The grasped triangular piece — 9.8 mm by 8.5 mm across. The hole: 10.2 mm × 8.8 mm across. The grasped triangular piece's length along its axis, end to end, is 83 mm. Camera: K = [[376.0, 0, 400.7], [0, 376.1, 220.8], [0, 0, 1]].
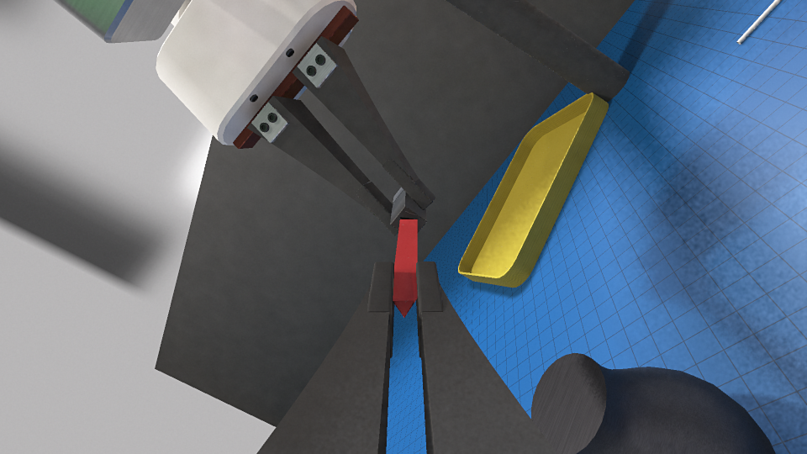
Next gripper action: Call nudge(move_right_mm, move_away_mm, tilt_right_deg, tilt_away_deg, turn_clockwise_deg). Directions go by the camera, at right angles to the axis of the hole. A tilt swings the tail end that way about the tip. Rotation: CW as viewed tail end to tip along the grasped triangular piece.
nudge(-0.1, 0.0, 1, 1, 8)
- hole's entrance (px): [408, 223]
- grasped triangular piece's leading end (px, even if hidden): [408, 223]
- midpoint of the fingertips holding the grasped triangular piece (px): [405, 281]
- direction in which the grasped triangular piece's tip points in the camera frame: [0.04, -0.36, 0.93]
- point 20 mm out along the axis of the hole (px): [408, 237]
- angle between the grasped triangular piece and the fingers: 2°
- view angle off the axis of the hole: 22°
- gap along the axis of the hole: 1 mm
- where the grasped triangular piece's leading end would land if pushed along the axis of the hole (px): [408, 223]
